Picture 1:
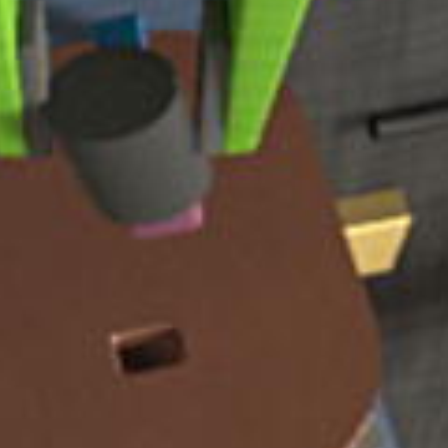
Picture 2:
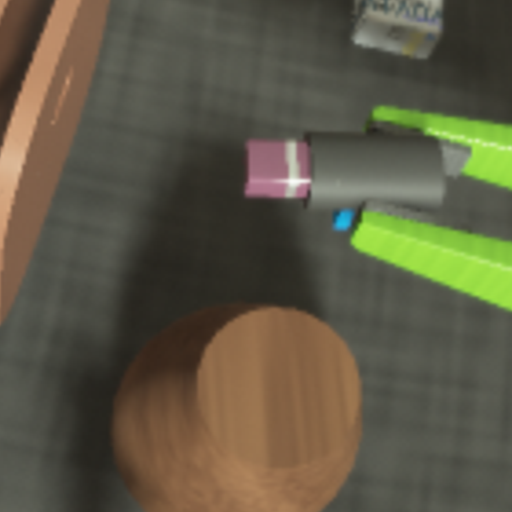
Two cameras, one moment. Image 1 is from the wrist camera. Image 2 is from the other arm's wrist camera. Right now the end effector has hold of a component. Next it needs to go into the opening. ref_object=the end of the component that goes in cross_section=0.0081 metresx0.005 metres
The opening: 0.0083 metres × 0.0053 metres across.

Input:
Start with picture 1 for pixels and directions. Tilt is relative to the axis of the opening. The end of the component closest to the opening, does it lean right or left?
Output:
It leans right.
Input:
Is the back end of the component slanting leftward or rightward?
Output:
It slants leftward.
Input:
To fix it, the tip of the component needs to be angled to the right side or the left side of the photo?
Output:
It needs to be angled to the left side.
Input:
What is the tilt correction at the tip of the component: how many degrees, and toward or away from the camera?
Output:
9° toward the camera
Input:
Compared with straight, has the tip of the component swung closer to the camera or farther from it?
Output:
farther
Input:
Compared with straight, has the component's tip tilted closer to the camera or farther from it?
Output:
Farther from the camera.
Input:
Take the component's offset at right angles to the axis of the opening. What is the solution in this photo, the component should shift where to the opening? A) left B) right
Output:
A
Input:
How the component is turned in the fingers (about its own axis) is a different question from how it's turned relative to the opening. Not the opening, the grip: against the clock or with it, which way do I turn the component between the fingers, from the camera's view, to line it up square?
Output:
with
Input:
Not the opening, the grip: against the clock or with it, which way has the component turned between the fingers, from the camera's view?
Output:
against
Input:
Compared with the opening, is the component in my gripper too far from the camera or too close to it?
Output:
It's too far from the camera.
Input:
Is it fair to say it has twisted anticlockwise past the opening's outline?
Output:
No
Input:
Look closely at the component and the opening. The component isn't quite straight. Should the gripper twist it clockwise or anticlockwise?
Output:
anticlockwise
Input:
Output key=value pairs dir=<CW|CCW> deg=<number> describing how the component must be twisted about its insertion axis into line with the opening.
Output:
dir=CCW deg=6
